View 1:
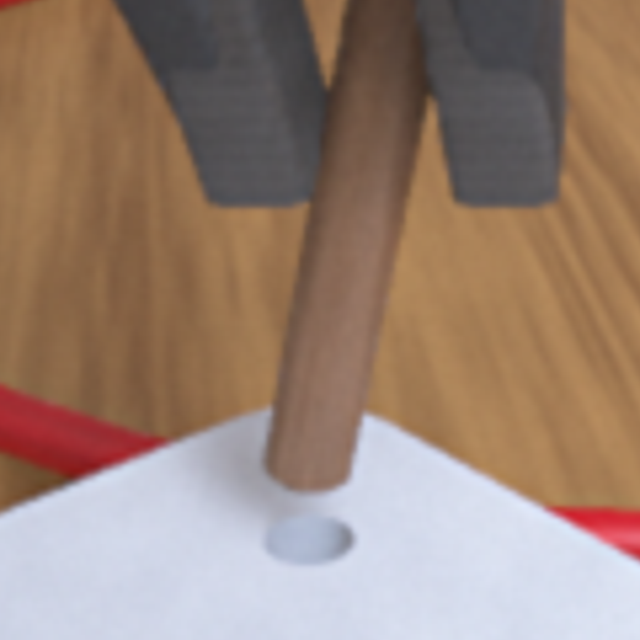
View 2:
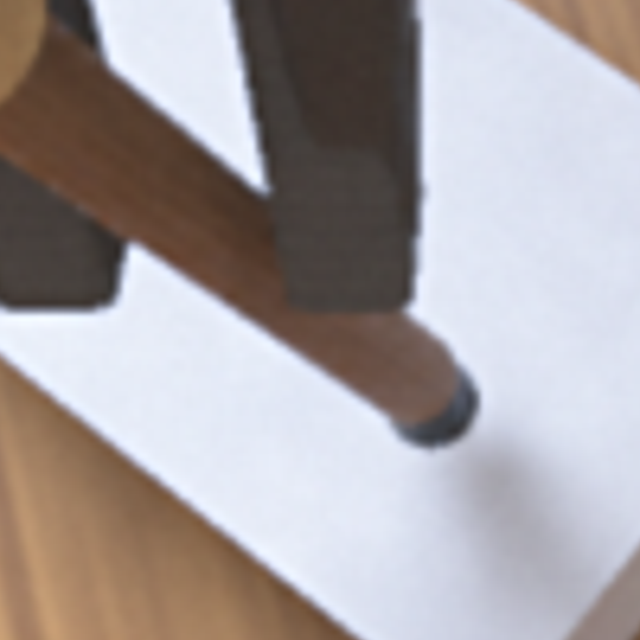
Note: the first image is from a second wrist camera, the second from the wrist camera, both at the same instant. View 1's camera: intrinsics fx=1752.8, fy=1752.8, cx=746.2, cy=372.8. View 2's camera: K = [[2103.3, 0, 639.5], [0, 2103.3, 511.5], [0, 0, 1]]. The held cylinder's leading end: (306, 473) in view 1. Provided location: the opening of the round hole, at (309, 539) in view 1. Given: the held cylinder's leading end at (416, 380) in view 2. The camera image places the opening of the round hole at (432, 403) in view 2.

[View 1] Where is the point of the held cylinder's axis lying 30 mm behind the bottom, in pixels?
(376, 108)
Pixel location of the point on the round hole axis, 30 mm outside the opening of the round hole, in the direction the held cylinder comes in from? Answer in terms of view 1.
(302, 176)
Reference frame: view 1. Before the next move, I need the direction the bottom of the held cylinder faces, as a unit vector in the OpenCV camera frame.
[-0.28, 0.84, 0.46]
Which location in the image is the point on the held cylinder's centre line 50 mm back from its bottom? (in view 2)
(13, 76)
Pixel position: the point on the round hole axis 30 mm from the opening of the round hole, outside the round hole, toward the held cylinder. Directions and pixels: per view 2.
(329, 262)
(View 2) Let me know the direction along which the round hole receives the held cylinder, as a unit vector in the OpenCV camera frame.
[0.10, 0.22, 0.97]
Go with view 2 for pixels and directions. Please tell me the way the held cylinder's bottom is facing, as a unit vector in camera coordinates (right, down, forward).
[0.28, 0.22, 0.94]
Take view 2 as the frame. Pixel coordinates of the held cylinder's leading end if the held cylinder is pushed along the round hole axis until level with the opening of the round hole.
(434, 404)
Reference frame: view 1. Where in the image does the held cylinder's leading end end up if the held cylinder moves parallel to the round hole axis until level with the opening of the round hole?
(307, 539)
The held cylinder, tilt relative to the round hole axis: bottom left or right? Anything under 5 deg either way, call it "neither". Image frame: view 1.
left
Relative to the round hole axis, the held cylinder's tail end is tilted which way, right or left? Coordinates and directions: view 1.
right
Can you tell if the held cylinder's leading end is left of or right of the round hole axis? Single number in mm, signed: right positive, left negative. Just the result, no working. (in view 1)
0
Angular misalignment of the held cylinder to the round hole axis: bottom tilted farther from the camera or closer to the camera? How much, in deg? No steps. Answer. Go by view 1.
farther, 3 deg
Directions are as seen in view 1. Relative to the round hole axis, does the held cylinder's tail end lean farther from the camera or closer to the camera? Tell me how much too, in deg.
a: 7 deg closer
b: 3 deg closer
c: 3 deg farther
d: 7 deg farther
b
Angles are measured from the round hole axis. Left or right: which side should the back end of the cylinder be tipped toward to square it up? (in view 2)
Right
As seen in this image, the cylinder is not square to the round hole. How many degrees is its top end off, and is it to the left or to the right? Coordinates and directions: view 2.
10 degrees, to the left
